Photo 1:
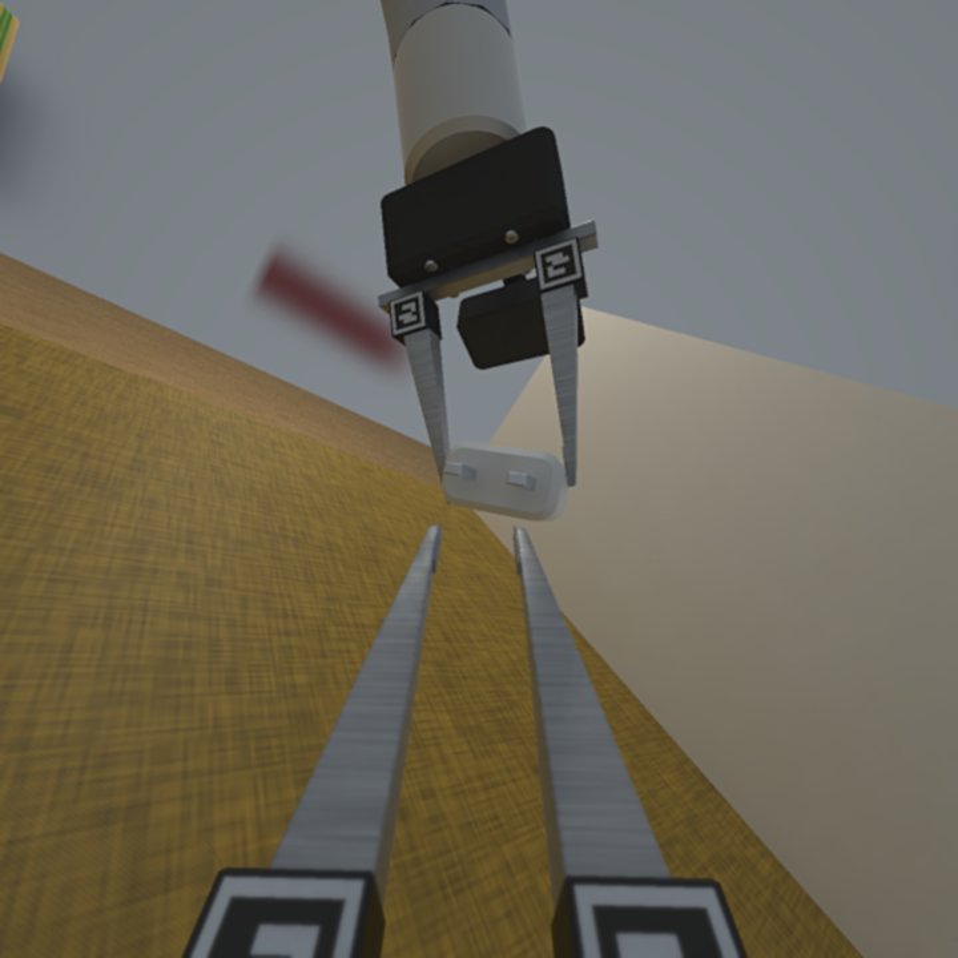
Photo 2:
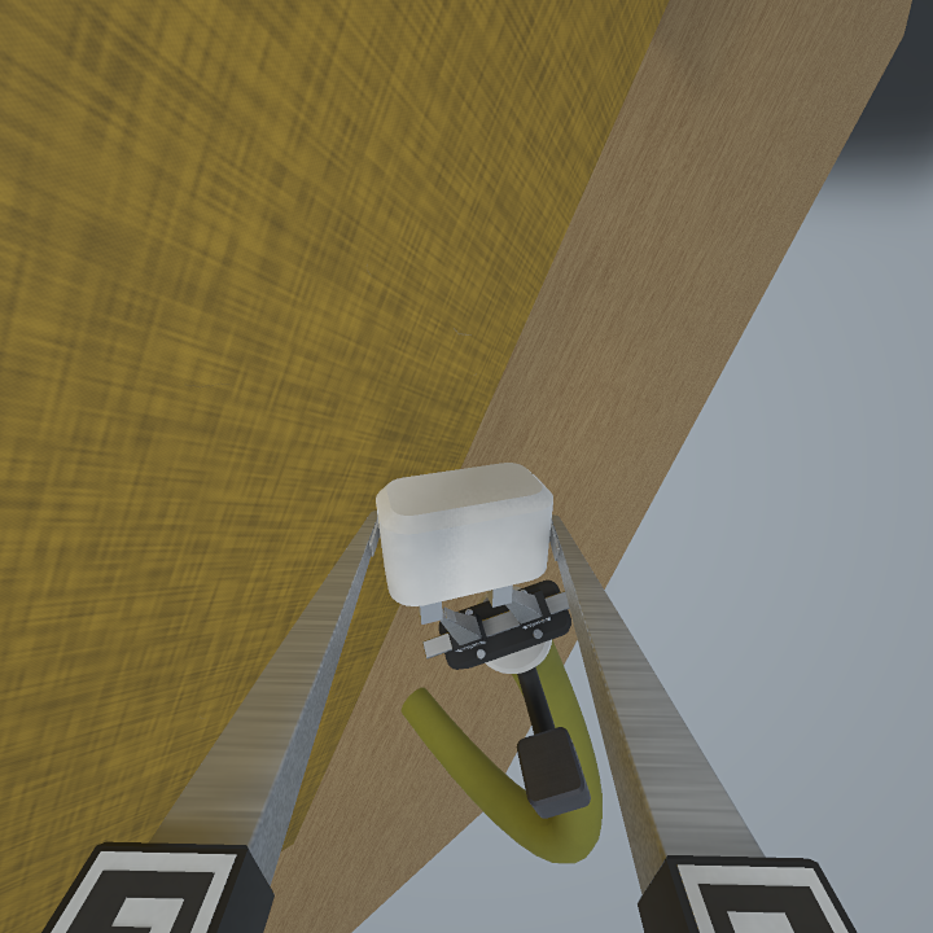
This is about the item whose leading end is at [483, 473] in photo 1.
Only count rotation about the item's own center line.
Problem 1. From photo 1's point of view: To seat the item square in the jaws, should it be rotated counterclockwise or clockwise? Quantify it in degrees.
counterclockwise, 18°
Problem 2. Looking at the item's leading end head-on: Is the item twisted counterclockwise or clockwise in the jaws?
clockwise
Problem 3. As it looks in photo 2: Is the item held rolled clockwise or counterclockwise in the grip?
counterclockwise
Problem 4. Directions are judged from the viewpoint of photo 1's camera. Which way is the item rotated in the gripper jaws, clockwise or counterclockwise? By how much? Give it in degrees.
clockwise, 18°
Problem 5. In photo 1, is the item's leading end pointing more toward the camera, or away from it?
toward
